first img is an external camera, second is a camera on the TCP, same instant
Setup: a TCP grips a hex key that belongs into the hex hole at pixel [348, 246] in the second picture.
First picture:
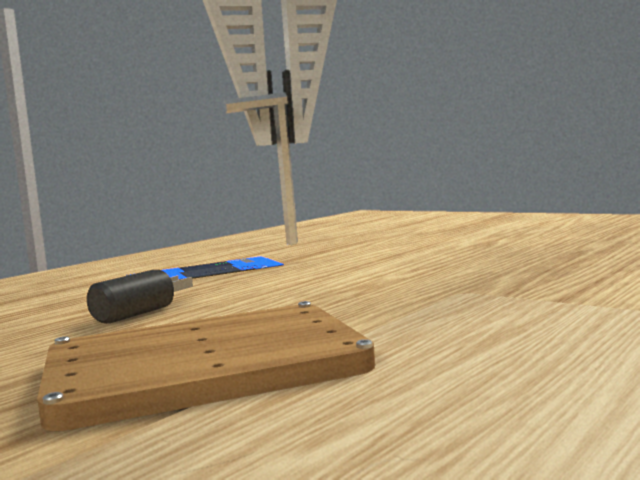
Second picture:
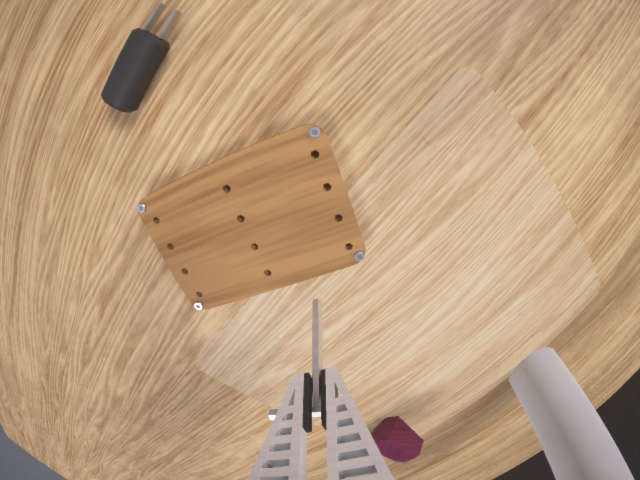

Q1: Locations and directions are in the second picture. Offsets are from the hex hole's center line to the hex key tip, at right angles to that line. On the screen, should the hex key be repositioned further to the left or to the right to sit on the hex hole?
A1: It should be repositioned further to the right.
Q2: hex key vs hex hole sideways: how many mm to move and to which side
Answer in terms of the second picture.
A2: 19.8 mm, right
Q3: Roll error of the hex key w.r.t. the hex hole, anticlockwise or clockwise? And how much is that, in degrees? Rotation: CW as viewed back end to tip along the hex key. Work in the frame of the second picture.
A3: Hard to tell from this view: somewhere between 23° clockwise and 11° anticlockwise. A closer look or another angle would help.
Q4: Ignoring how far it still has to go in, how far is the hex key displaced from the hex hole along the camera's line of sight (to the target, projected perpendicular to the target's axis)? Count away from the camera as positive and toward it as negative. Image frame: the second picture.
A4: +5.4 mm
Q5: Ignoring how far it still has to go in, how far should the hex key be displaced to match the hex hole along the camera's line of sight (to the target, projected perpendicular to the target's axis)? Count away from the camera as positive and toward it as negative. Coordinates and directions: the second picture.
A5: -5.4 mm
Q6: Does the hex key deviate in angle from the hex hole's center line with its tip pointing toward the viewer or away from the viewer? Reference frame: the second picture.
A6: Toward
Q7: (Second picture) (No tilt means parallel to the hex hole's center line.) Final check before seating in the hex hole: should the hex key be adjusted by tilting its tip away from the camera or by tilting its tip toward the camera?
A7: It should be adjusted by tilting its tip 14° away from the camera.
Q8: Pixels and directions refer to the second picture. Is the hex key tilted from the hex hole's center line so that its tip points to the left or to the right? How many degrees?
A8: 1° right
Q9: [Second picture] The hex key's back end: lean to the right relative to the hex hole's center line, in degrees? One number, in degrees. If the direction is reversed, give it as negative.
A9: -1
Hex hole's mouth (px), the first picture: [347, 342]
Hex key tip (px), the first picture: [292, 243]
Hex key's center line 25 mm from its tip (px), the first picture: [286, 181]
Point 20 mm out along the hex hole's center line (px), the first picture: [344, 295]
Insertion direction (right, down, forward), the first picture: [0.07, 0.99, 0.14]
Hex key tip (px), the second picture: [317, 300]
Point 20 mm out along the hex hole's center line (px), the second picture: [352, 263]
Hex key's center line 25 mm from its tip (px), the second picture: [317, 344]
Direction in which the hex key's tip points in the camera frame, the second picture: [-0.01, -0.63, 0.78]
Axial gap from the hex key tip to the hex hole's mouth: 43.6 mm
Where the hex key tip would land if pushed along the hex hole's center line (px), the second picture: [316, 258]
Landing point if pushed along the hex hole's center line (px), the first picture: [300, 351]
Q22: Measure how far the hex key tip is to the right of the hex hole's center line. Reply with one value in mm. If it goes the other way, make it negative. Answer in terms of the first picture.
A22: -19.3
